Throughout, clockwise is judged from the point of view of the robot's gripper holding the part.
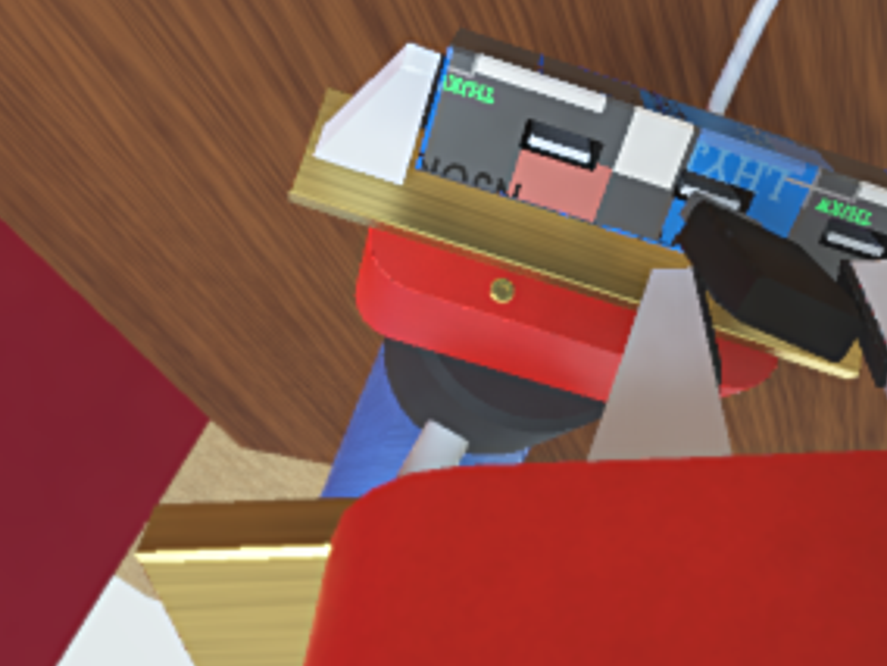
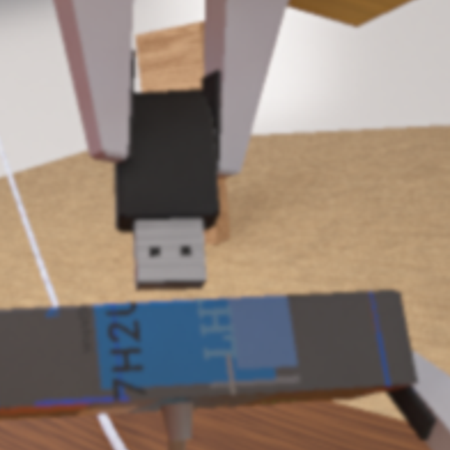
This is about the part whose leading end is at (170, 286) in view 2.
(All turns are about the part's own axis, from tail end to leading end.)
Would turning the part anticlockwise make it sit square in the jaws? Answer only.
Yes
